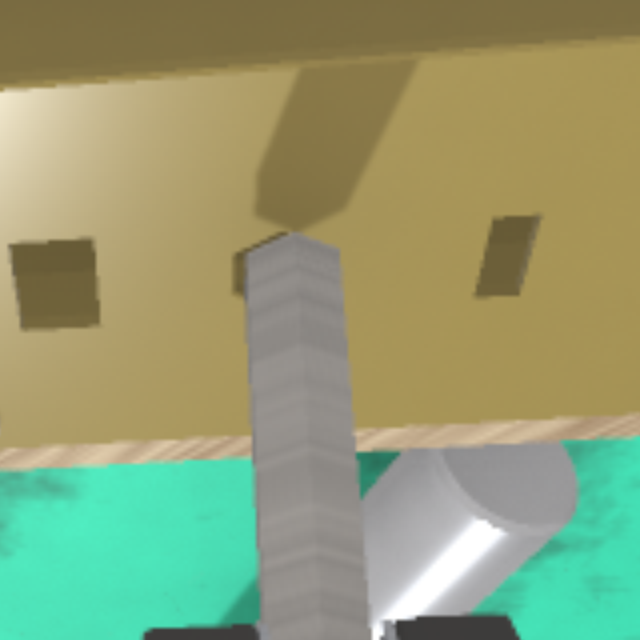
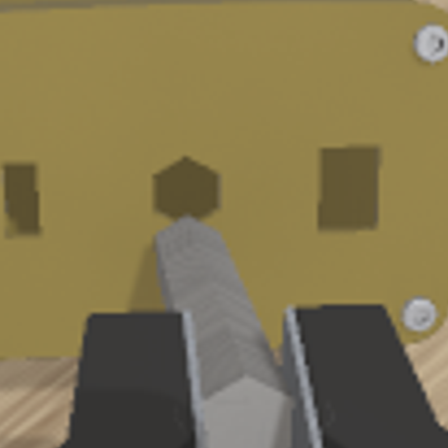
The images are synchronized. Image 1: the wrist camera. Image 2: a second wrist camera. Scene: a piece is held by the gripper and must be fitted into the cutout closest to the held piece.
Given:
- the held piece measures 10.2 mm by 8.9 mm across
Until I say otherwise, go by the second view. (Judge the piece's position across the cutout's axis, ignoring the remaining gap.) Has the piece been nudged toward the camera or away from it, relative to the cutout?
Away from it

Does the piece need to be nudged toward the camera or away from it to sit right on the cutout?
Toward it
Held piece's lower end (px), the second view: [187, 250]
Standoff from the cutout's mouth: 6.0 mm
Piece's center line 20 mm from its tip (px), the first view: [302, 440]

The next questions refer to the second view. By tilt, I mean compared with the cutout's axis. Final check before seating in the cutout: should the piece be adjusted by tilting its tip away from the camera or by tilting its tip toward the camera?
It should be adjusted by tilting its tip 3° toward the camera.

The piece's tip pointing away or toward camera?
away
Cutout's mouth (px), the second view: [186, 193]
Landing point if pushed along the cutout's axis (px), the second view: [184, 236]
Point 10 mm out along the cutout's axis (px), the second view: [192, 216]
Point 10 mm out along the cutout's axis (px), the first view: [285, 346]

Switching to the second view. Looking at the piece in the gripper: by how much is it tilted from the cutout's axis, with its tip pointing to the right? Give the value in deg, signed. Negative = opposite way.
-2
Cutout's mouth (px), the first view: [278, 272]
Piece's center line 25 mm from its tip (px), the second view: [208, 311]
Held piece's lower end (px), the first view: [291, 269]
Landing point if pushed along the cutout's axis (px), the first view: [286, 224]

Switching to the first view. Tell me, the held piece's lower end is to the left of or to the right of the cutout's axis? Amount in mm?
1.2 mm right

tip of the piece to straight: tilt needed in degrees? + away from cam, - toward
+3°
